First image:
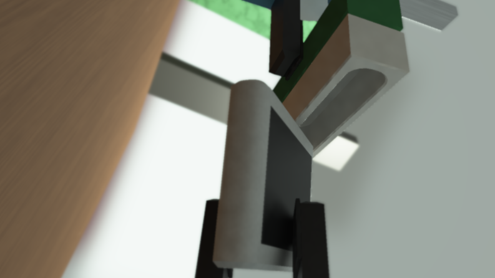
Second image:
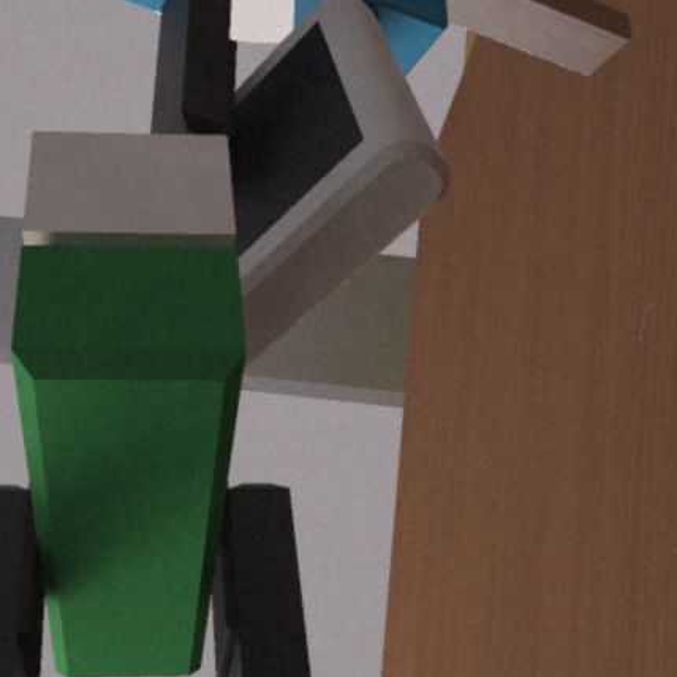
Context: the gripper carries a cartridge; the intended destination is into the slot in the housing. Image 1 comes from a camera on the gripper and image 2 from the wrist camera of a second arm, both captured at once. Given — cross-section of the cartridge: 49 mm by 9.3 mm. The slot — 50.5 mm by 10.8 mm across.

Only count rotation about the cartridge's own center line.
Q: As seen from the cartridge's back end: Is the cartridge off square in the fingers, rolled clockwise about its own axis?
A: no
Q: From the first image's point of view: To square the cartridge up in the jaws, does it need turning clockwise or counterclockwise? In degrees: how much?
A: clockwise, 20 deg
